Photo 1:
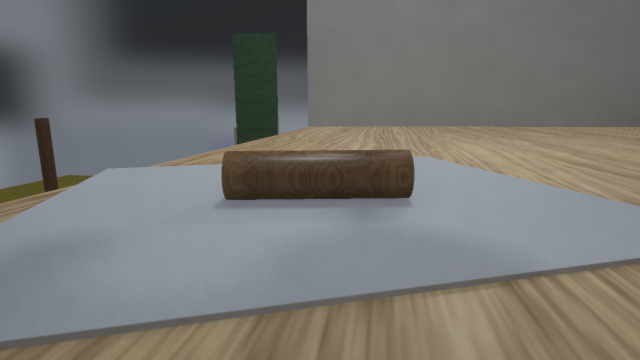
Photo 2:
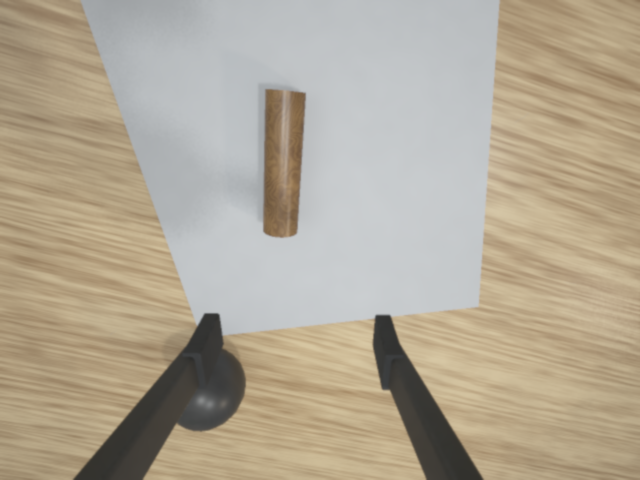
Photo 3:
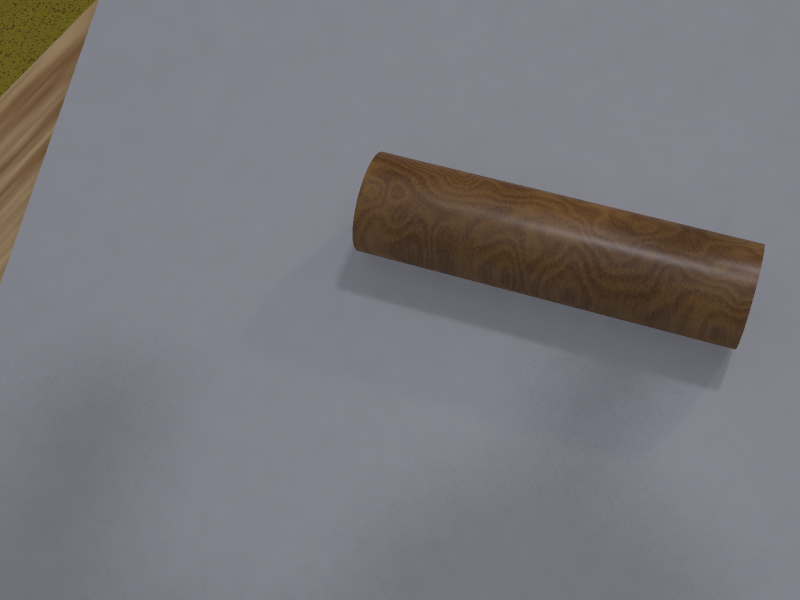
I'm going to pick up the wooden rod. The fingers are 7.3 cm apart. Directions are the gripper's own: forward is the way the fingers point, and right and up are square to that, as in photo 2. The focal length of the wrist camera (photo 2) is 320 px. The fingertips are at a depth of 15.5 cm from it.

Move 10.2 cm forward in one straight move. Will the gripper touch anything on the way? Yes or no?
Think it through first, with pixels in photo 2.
Path of the gripper's tip: (297, 329) to (306, 243)
Height above the table: 14.1 cm to 3.9 cm
Nothing is in the way.
Answer: No
